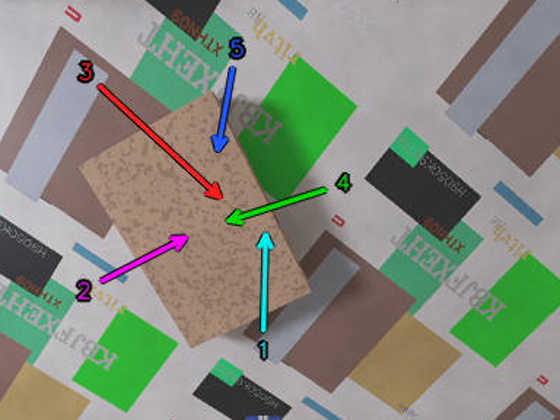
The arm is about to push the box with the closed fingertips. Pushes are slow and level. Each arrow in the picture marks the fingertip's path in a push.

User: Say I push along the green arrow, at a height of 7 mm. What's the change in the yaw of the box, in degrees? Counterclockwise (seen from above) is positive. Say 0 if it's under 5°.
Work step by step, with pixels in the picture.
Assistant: The push goes from (324, 189) to (228, 220).
In the picture, it goes mostly left.
The center of mass is at (203, 227).
The push's line passes through the center of mass.
Pushing left, through the center of mass, slides it with almost no turn.
Answer: 0
